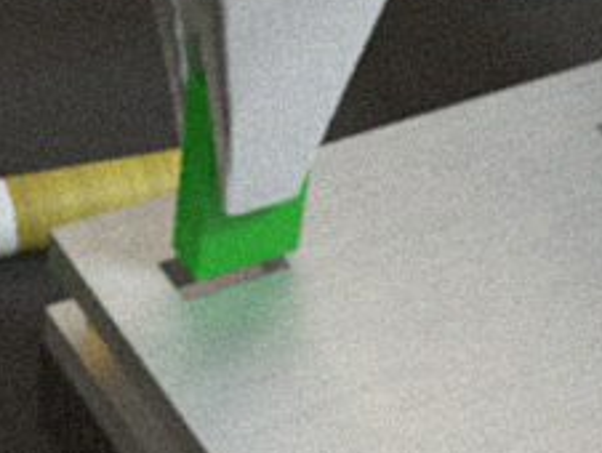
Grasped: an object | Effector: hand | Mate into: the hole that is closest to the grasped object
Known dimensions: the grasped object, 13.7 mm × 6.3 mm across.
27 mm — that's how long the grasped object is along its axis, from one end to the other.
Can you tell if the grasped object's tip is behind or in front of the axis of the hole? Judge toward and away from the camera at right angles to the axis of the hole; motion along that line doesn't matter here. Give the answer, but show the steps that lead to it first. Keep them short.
Leading end at [234, 250], hole at [224, 265]
Gap along the axis ≈ 1.2 mm
Pushed straight in, it lands at [234, 258]
Its miss has a component of 8.0 px away from the viewer
Scale that way ≈ 5.74 px/mm
Offset = 8.0 / 5.74 = 1.4 mm
=> behind

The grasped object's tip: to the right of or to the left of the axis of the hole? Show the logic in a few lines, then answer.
Leading end at [234, 250], hole at [224, 265]
Gap along the axis ≈ 1.2 mm
Pushed straight in, it lands at [234, 258]
Its miss has a component of 9.1 px to the right
Scale that way ≈ 8.41 px/mm
Offset = 9.1 / 8.41 = 1.1 mm
=> right

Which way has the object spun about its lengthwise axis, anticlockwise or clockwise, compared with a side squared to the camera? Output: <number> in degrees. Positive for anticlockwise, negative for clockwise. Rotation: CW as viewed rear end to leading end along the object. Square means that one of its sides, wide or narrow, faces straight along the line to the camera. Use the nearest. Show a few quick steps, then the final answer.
Across its leading end, its midline runs from [183, 266] to [285, 235]
Square to the camera, that would run from [177, 243] to [292, 257]
So it's rolled about 33° anticlockwise
=> 33

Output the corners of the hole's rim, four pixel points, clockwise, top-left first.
[156, 263], [262, 229], [292, 266], [184, 301]

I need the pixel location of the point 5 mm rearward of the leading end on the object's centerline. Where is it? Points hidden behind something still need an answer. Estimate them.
[238, 219]

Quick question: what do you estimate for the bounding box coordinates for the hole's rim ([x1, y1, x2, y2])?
[156, 229, 292, 301]

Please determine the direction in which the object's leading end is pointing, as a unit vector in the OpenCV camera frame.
[-0.07, 0.69, 0.72]

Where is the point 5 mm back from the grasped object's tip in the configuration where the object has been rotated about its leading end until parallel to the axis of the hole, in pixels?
[238, 219]

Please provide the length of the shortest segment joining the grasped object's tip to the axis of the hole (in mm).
1.8 mm

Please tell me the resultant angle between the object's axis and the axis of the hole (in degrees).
1°
